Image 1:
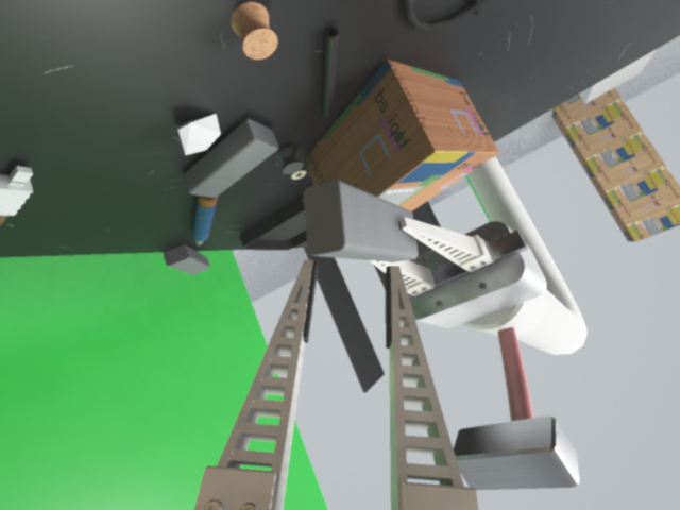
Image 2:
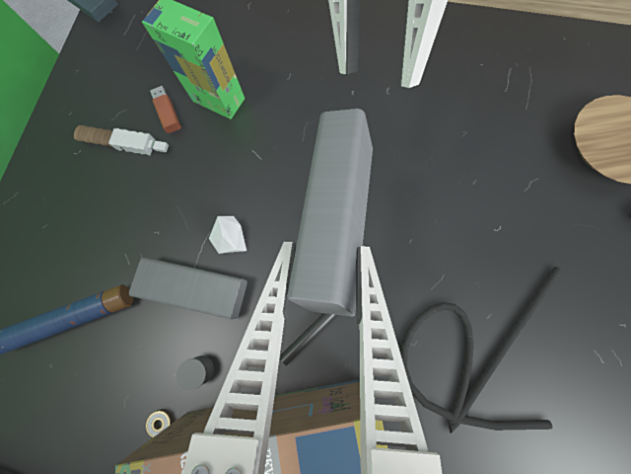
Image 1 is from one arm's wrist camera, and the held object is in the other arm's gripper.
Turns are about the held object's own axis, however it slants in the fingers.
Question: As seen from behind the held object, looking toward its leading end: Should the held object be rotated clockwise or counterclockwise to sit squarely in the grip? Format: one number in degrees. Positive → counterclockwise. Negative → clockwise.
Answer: -17

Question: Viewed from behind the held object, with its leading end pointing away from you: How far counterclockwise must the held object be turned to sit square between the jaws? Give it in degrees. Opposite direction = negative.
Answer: -17

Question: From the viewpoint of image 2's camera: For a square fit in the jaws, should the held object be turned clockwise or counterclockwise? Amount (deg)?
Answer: 17° clockwise
